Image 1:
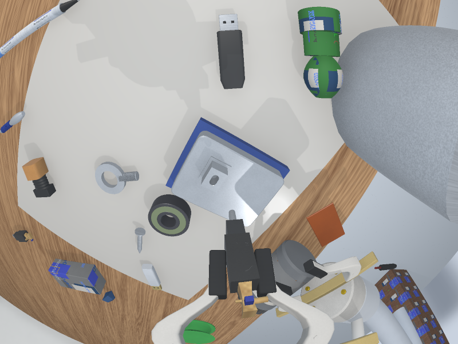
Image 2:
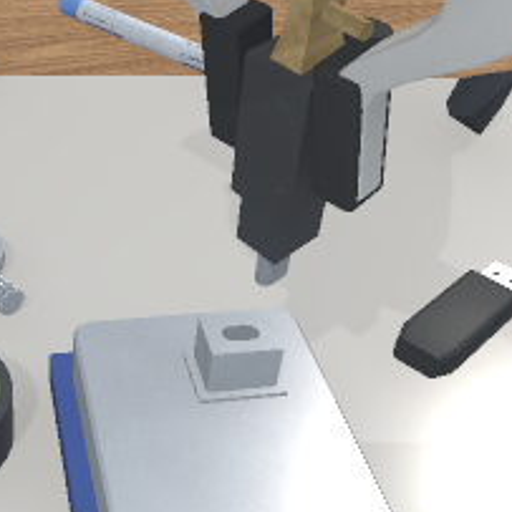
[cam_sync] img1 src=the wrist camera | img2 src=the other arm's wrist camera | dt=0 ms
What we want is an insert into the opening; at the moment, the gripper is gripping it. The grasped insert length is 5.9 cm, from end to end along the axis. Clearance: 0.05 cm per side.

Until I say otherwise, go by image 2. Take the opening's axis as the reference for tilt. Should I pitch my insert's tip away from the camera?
No.
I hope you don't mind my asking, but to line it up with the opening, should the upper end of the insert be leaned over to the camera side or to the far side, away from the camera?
Far side
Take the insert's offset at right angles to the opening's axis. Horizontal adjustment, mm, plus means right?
-3.7 mm
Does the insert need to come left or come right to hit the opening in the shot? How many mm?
Left, 3.7 mm
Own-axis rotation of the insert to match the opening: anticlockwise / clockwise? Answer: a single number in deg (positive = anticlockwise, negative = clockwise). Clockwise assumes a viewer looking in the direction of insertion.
-31
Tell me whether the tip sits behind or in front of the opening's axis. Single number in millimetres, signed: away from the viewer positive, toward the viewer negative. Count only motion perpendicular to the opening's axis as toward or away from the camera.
-12.7
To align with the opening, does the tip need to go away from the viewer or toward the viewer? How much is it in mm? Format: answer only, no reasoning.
away, 12.7 mm
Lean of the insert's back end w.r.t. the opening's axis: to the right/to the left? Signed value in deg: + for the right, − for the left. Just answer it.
-1
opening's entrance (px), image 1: (214, 180)
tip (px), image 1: (231, 213)
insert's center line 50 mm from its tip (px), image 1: (246, 296)
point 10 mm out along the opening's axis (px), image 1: (213, 188)
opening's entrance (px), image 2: (240, 332)
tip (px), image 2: (270, 275)
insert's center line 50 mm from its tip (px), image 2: (313, 22)
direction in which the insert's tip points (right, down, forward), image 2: [-0.02, 0.67, 0.74]
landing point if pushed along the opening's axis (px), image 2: (251, 377)
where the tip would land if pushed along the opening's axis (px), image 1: (230, 190)
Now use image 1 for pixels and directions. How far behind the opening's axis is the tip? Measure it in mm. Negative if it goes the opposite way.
7.8
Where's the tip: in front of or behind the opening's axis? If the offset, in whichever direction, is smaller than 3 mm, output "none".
behind
